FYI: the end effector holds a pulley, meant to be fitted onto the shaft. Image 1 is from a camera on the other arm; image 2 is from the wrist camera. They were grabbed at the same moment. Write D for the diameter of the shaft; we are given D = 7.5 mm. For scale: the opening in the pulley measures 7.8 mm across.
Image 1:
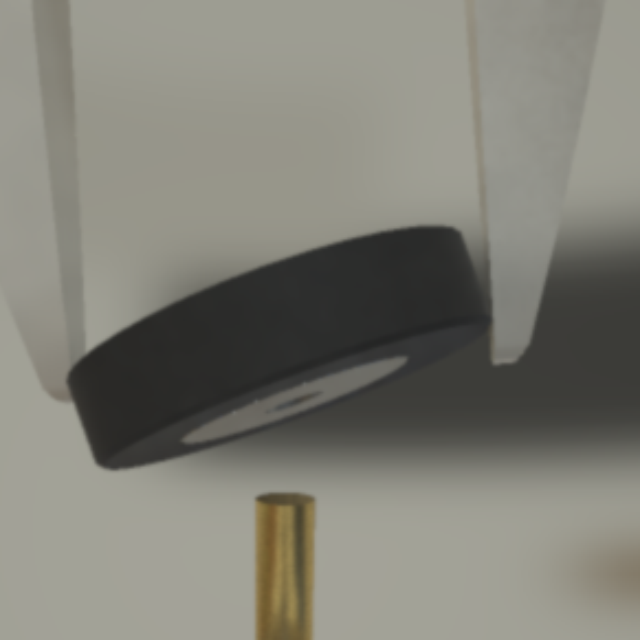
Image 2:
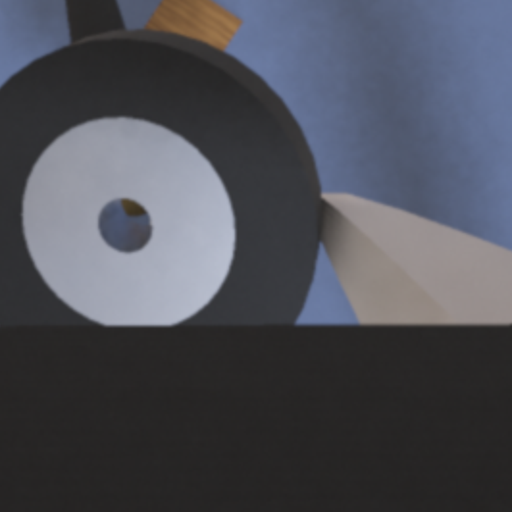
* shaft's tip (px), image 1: (285, 498)
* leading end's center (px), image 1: (294, 402)
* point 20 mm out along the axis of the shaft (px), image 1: (287, 333)
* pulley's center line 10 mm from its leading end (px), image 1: (267, 327)
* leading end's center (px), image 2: (145, 200)
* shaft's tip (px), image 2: (135, 196)
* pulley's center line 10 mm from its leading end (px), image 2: (127, 222)
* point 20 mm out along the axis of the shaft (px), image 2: (150, 265)
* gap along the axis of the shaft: 11 mm
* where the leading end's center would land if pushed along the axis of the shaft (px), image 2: (137, 166)
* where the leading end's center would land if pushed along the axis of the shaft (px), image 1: (293, 489)

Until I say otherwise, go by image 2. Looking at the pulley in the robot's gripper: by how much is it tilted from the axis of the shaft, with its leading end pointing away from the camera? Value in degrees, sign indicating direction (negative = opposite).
16

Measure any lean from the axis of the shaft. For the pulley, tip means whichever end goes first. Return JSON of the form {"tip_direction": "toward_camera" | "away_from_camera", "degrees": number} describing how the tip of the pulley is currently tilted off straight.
{"tip_direction": "away_from_camera", "degrees": 16}

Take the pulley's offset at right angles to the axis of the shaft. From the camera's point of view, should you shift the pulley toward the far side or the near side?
The far side

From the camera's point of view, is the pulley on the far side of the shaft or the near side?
The near side
